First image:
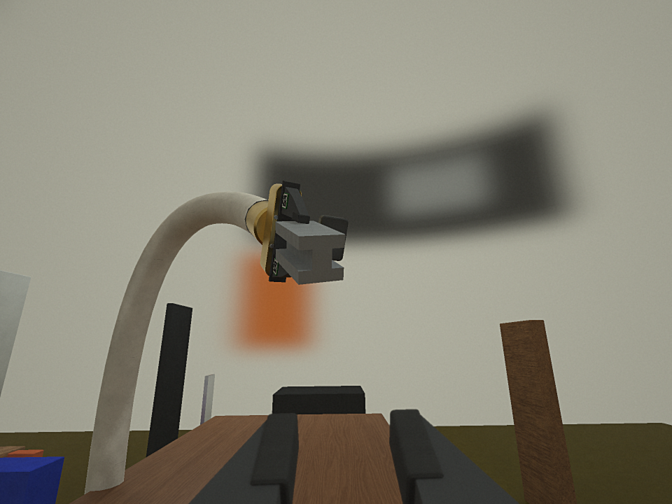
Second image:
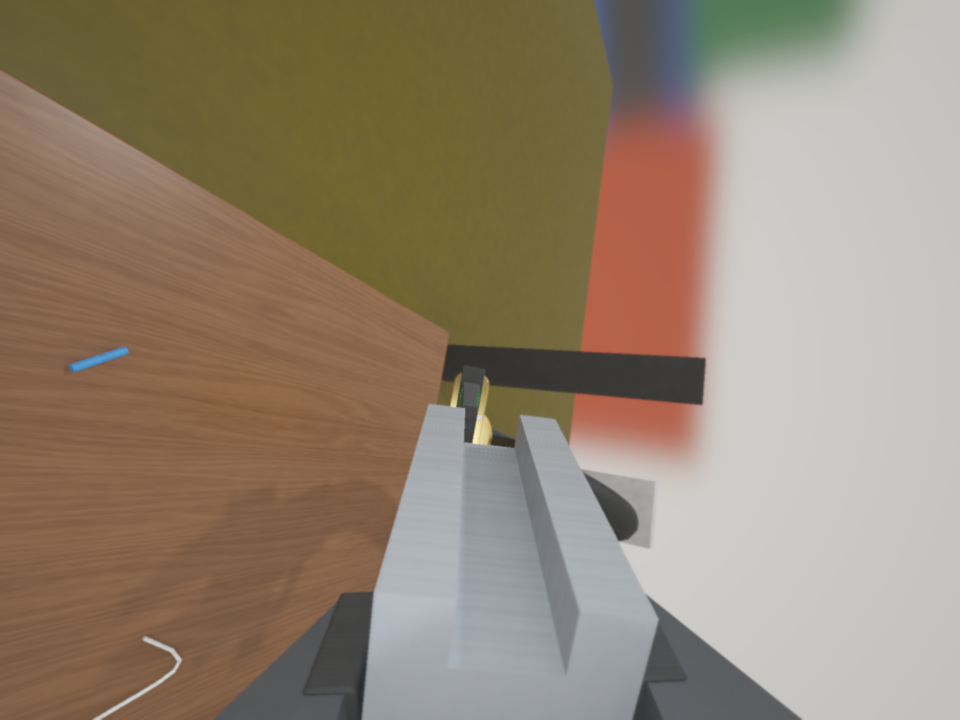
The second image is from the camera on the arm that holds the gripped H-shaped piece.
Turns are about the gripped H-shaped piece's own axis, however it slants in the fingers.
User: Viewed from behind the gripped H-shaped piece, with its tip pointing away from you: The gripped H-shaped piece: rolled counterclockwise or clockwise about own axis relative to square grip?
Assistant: Clockwise
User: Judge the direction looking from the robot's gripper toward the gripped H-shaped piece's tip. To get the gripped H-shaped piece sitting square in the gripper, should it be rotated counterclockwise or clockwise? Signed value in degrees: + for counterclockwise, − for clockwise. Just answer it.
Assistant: 9
